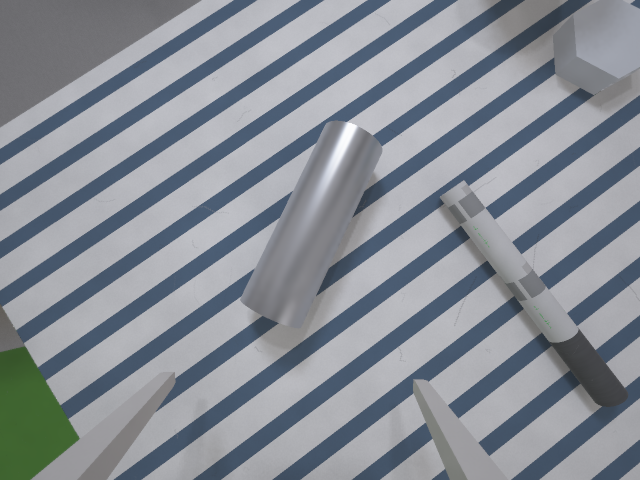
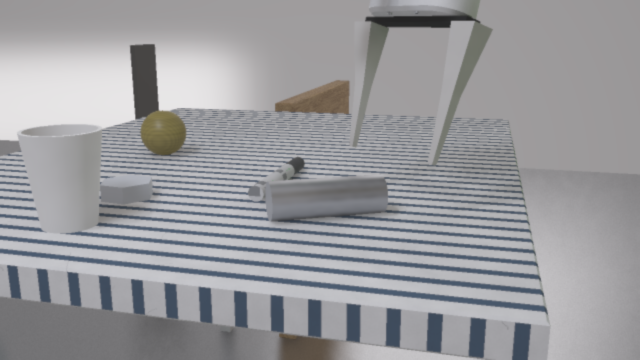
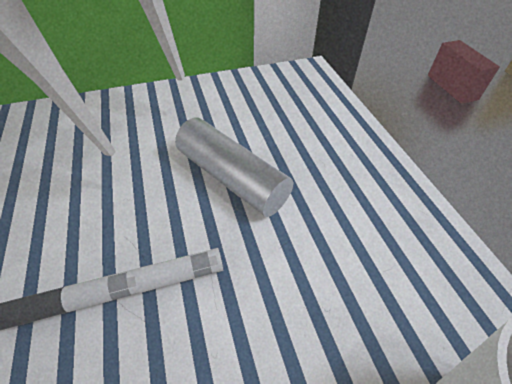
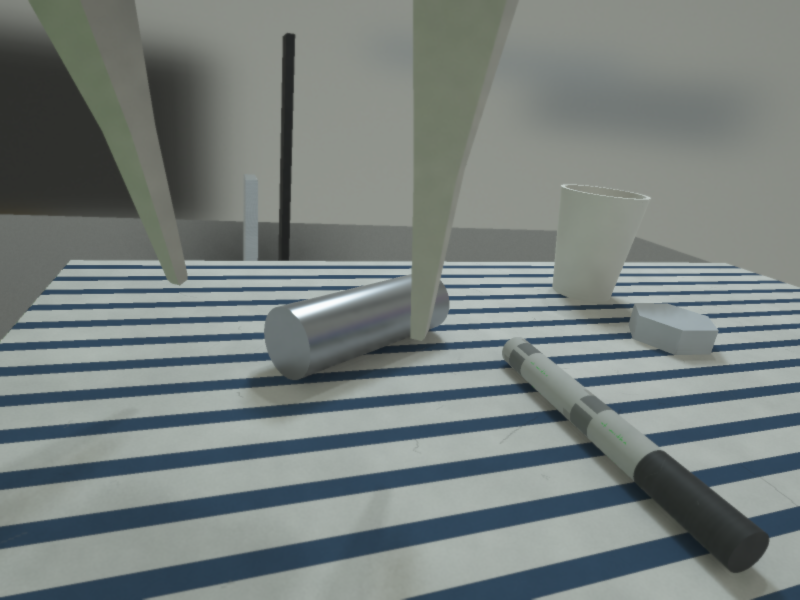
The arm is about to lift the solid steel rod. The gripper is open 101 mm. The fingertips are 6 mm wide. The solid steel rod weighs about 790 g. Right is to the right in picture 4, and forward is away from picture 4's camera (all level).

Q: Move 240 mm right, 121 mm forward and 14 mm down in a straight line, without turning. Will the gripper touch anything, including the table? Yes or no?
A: No
